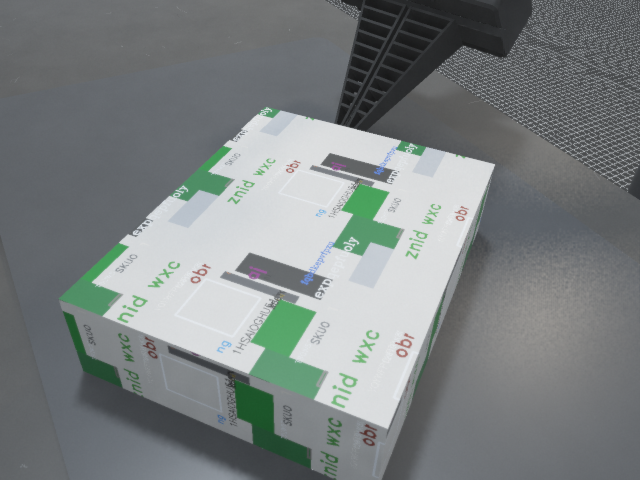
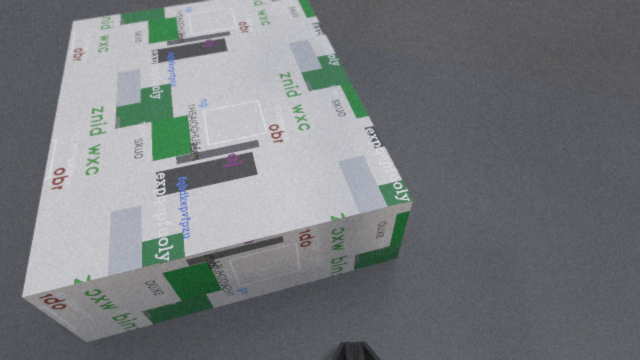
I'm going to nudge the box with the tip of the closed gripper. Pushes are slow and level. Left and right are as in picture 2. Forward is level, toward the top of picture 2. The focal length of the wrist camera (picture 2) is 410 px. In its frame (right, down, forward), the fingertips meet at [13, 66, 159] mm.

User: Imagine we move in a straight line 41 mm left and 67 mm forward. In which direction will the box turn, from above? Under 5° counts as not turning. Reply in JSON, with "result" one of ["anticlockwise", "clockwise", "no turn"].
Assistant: {"result": "no turn"}

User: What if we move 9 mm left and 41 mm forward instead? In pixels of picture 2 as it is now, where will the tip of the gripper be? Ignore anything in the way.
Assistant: [328, 255]
